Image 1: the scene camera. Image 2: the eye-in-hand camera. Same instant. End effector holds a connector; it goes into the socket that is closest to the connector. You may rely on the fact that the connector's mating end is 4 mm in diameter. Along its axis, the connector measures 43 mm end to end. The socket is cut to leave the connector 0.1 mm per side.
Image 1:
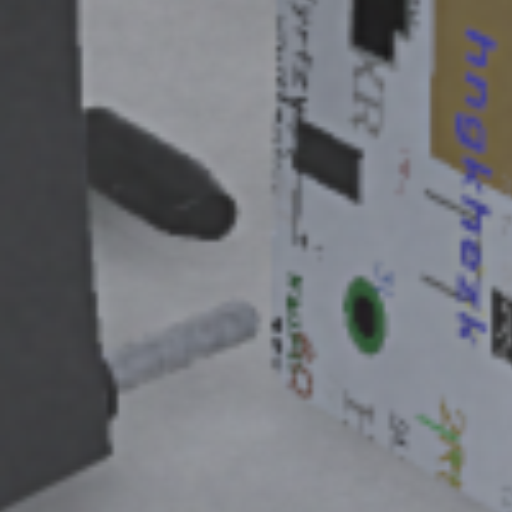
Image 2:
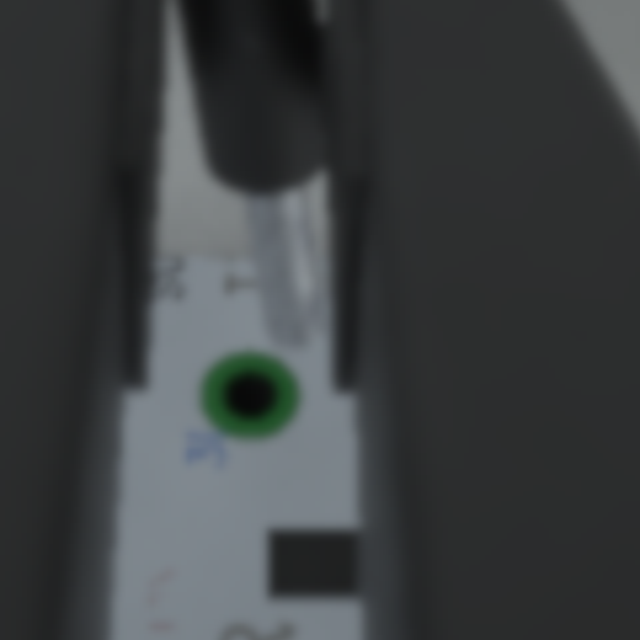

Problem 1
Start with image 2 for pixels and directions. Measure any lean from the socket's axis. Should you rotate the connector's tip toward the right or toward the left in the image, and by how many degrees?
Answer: Toward the left, 7.1°
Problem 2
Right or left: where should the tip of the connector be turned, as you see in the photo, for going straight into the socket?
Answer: left
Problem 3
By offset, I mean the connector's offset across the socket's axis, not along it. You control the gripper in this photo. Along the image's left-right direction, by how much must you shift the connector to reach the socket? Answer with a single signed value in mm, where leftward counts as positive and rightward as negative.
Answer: +3 mm
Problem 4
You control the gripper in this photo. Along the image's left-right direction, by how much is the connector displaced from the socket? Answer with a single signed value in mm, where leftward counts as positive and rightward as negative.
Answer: -3 mm
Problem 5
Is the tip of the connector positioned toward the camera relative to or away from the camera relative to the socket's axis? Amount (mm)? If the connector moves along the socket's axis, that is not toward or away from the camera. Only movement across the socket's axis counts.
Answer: toward, 1 mm
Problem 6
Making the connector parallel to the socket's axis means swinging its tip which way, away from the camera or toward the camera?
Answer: away
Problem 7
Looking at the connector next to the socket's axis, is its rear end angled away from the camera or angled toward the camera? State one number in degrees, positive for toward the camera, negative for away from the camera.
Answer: -8.1
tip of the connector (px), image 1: [249, 316]
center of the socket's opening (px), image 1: [365, 316]
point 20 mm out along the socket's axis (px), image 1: [176, 351]
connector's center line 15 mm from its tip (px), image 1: [118, 371]
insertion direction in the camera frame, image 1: [0.87, -0.17, 0.47]
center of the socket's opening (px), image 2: [250, 395]
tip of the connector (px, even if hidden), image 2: [295, 331]
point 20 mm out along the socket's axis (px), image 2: [253, 245]
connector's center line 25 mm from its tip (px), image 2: [256, 63]
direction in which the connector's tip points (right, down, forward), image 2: [0.10, 0.73, 0.68]
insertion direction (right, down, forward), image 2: [-0.02, 0.62, 0.78]
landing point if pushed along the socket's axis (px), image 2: [291, 406]
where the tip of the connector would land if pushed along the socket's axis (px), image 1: [348, 298]
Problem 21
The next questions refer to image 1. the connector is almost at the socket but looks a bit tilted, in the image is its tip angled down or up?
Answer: its tip is angled up.
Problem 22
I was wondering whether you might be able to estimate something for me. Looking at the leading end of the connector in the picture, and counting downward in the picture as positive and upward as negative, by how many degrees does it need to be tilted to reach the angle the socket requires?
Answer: +10.3°
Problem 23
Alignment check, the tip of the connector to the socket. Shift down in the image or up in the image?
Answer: down
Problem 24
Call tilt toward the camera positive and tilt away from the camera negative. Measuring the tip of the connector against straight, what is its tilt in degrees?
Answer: -3.1°
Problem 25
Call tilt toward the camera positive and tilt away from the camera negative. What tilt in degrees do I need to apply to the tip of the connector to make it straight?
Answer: +3.1°
